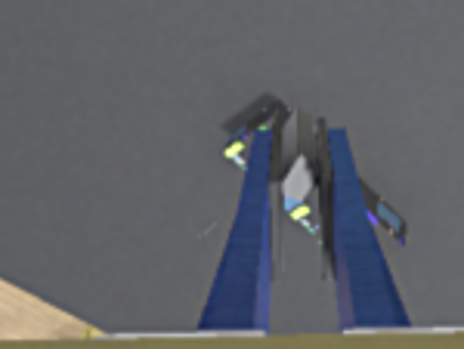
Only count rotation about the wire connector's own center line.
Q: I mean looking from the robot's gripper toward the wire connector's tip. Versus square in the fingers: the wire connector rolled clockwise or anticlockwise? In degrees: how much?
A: 31.1° clockwise

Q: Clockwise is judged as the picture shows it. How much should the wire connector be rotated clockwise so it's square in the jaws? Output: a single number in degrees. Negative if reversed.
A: -31.1

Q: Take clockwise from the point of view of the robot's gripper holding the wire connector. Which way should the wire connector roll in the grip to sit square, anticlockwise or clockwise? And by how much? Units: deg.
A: 31.1° anticlockwise
